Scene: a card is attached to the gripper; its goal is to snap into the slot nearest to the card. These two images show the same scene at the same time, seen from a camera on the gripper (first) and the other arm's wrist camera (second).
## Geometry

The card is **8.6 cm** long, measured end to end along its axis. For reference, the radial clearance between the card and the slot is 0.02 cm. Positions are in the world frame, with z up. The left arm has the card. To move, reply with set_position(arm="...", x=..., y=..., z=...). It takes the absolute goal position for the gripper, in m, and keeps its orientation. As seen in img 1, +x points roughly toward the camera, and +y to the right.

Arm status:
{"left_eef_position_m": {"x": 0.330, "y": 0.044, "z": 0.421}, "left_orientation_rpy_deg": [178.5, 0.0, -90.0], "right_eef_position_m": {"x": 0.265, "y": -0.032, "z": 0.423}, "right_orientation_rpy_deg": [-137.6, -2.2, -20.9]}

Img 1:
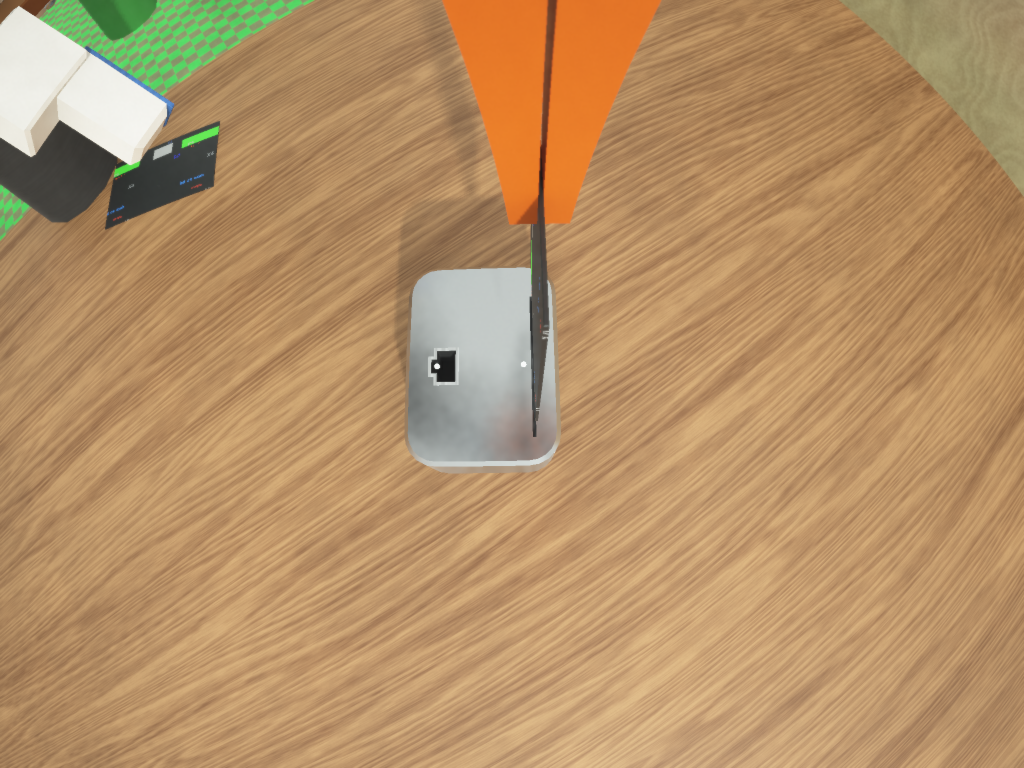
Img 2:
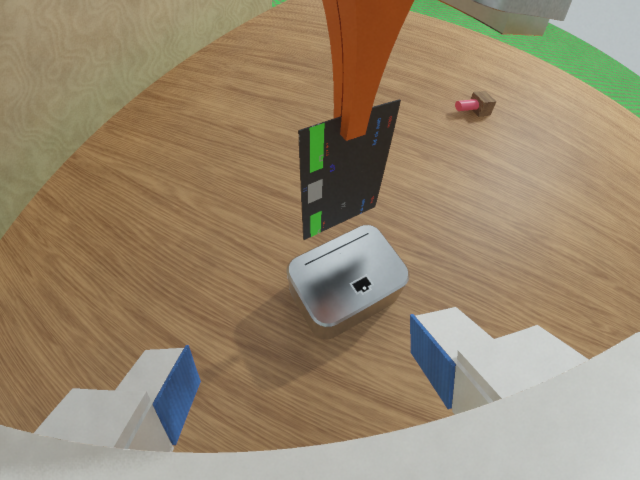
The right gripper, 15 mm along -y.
set_position(arm="right", x=0.265, y=-0.047, z=0.423)
